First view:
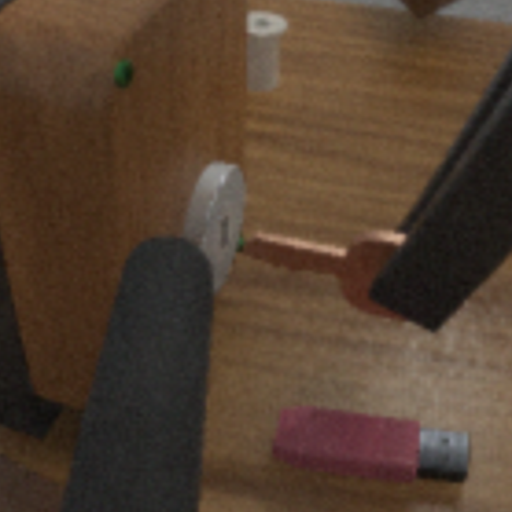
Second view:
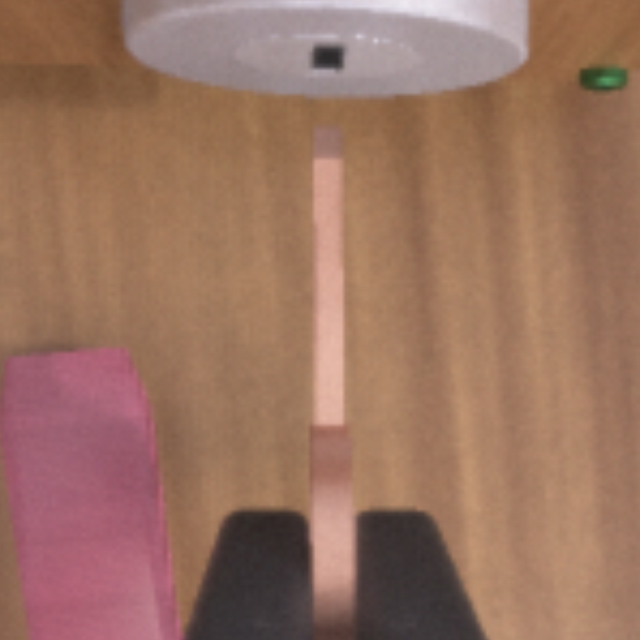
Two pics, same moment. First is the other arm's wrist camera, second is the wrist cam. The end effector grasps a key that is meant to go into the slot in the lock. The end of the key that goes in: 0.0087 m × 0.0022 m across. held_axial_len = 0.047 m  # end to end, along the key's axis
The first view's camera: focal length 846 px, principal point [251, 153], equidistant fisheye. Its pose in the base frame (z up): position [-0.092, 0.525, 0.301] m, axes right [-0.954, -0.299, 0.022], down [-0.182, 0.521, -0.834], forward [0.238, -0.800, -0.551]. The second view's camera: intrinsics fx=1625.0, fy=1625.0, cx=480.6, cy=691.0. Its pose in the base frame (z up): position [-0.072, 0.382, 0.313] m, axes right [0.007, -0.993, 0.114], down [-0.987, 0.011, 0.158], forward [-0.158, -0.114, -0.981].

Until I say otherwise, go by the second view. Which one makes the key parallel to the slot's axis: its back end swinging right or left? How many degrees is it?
0°
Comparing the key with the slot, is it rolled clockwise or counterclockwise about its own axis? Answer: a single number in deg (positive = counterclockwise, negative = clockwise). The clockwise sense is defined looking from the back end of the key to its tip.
0
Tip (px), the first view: [244, 246]
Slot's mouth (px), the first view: [224, 232]
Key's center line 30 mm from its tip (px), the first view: [370, 273]
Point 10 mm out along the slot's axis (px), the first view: [265, 241]
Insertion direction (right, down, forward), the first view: [-0.95, -0.18, 0.24]
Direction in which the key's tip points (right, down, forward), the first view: [-0.95, -0.18, 0.24]
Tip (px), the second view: [326, 129]
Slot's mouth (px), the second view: [328, 57]
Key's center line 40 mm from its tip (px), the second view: [330, 617]
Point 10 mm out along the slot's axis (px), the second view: [329, 187]
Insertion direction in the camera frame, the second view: [0.01, -0.99, -0.16]
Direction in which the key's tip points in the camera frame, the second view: [0.01, -0.99, -0.16]
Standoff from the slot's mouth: 5.1 mm
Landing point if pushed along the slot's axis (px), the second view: [325, 65]
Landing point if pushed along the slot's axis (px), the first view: [224, 242]
